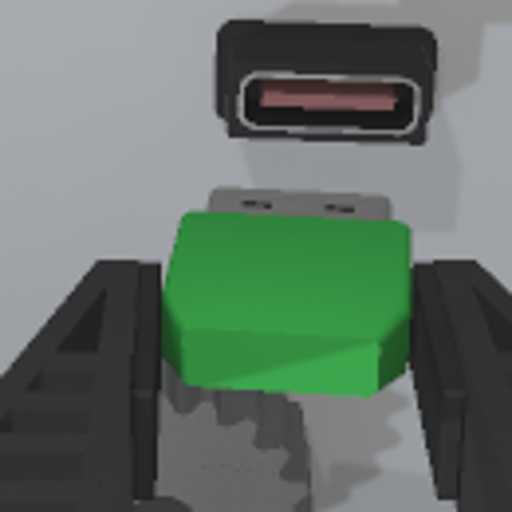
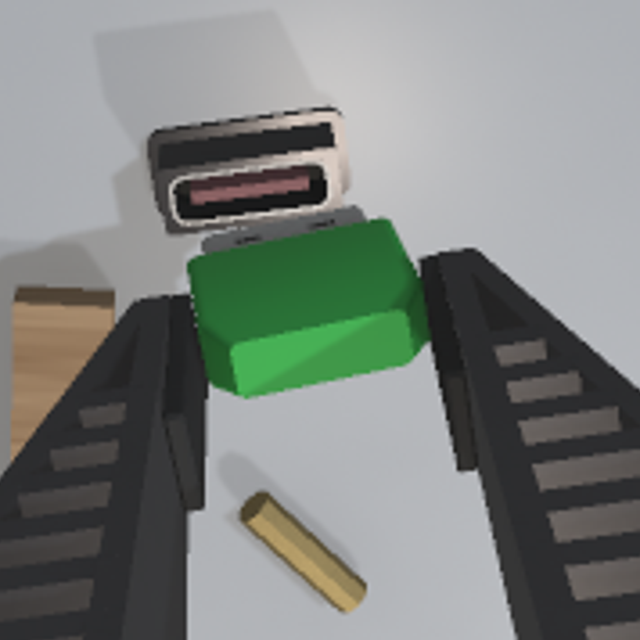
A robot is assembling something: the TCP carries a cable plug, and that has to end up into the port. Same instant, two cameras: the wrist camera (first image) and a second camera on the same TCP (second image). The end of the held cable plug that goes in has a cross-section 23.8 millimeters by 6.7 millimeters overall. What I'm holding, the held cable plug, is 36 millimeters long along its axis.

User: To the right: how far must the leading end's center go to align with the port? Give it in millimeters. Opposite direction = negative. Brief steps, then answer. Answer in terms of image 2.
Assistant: Leading end at (284, 240), port at (250, 192)
Gap along the axis ≈ 27.2 mm
Pushed straight in, it lands at (278, 163)
Its miss has a component of 29.3 px to the right
Scale that way ≈ 6.25 px/mm
Offset = 29.3 / 6.25 = 4.7 mm
Final answer: -4.7
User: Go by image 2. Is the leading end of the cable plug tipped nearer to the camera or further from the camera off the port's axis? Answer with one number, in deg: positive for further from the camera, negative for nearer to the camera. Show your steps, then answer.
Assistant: If it were straight, the cable plug would be seen about 27° from end-on
It's seen about 24° from end-on
Its back end leans 27 - 24 = 3° nearer to the camera, so its leading end points further from the camera
Final answer: 3
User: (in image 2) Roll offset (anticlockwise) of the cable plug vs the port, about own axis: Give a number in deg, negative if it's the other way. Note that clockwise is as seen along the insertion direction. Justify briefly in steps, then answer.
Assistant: Across its leading end, its midline runs from (203, 257) to (365, 224)
Matched to the port, that would run from (202, 254) to (365, 226)
So it's rolled about 2° anticlockwise
Final answer: 2
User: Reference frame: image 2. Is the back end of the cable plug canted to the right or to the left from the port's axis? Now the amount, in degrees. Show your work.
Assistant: Leading end at (284, 240)
30 mm back along its center line: (315, 334)
If it were straight, that would be at (293, 348)
The difference has a component of 23.1 px to the right
At about 7.91 px/mm, that's 23.1 / 7.91 = 2.9 mm
Its back end leans asin(2.9 / 30) = 6° that way, so its leading end points to the left
Final answer: right, 6°
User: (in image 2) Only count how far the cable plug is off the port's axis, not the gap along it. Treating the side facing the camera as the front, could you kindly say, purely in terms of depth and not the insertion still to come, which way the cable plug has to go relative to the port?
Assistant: Toward the back
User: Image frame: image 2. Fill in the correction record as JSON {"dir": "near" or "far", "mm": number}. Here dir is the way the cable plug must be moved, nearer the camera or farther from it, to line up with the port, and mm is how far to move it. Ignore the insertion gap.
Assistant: {"dir": "far", "mm": 4.9}
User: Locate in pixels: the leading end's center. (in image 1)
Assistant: (300, 212)
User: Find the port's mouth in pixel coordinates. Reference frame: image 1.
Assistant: (329, 103)
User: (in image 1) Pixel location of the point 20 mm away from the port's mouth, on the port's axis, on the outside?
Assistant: (337, 160)
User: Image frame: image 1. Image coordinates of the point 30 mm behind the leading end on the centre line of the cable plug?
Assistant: (283, 336)
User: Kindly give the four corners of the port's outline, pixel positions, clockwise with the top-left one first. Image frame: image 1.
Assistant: (244, 76), (416, 82), (412, 130), (242, 124)
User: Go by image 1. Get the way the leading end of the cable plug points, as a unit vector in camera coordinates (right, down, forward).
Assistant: [0.11, -0.42, 0.90]
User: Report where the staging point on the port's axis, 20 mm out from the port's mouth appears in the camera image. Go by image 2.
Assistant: (253, 249)
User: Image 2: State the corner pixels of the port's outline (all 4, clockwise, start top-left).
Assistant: (171, 181), (323, 161), (329, 203), (178, 223)
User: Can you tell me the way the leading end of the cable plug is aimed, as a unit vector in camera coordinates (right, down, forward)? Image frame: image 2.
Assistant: [-0.10, -0.33, 0.94]
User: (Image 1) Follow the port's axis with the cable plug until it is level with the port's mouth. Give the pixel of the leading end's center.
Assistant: (292, 131)
